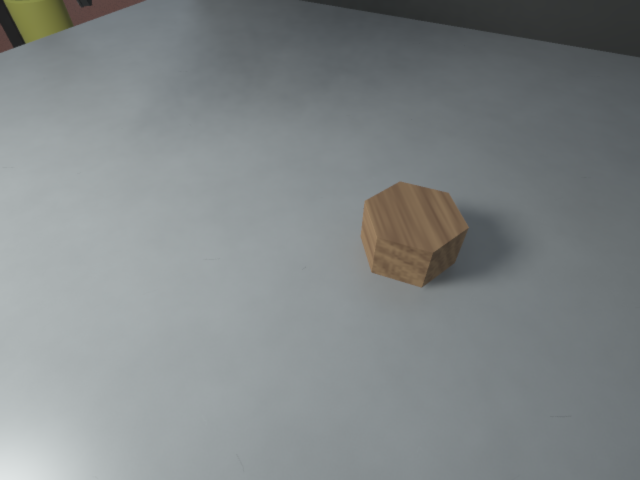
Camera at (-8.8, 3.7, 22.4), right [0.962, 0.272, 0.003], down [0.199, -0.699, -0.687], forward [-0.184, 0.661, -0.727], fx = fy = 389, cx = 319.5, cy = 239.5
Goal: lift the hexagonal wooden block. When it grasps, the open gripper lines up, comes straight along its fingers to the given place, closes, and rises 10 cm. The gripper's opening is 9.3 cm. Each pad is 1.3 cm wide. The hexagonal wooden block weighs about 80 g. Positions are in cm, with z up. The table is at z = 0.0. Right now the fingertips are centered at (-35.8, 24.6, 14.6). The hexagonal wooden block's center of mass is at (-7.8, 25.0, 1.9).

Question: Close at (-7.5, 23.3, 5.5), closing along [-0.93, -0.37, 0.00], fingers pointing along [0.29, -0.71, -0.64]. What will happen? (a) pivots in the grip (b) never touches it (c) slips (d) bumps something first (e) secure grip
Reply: b
